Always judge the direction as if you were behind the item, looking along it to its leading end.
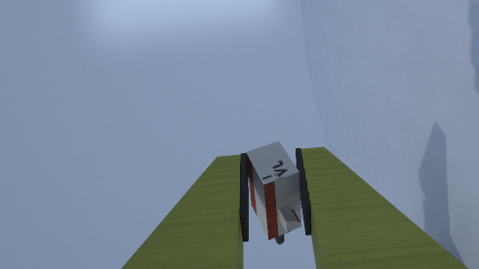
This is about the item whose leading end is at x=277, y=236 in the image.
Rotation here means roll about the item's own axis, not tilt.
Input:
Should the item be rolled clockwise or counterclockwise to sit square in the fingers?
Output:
clockwise
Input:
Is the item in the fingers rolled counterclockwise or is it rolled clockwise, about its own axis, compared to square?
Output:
counterclockwise
